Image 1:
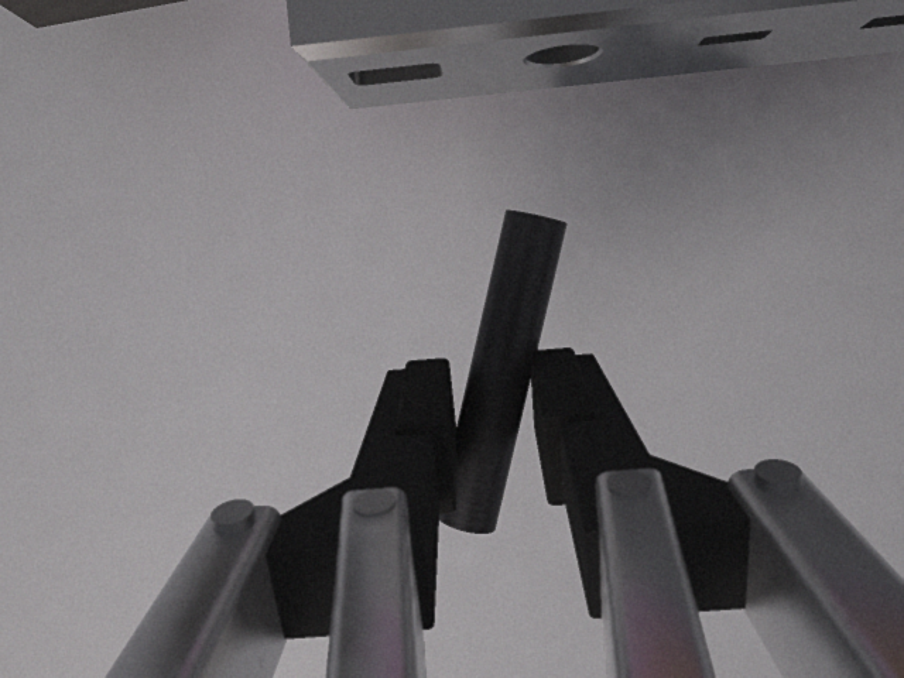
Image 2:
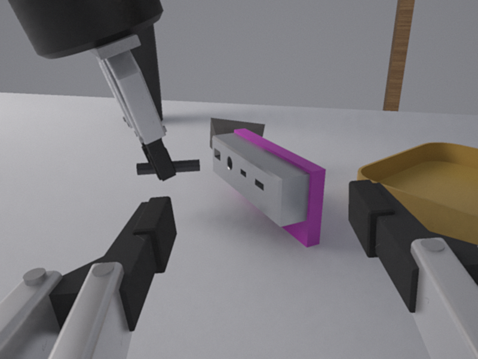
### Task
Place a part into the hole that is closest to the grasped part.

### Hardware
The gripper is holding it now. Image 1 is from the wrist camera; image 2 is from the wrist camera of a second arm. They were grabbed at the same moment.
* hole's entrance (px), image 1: [562, 56]
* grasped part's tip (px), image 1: [536, 216]
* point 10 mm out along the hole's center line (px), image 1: [567, 126]
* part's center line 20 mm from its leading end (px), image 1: [506, 348]
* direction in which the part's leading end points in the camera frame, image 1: [0.22, -0.97, -0.10]
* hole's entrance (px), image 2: [229, 163]
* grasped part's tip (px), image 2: [199, 165]
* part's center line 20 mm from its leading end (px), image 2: [173, 166]
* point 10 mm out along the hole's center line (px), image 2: [217, 165]
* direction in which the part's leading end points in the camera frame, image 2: [0.99, -0.07, 0.13]
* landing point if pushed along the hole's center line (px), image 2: [226, 160]
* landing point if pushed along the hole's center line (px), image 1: [524, 60]
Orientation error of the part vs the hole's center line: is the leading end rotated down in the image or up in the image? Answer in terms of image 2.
down
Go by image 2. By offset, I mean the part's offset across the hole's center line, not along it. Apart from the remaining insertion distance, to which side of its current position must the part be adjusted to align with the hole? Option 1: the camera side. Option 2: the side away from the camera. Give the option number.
1
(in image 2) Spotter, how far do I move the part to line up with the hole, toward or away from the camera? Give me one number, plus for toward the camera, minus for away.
+5.2 mm
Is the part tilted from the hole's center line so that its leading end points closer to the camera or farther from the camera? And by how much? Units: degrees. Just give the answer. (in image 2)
17 degrees closer
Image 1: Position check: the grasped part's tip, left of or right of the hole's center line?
left
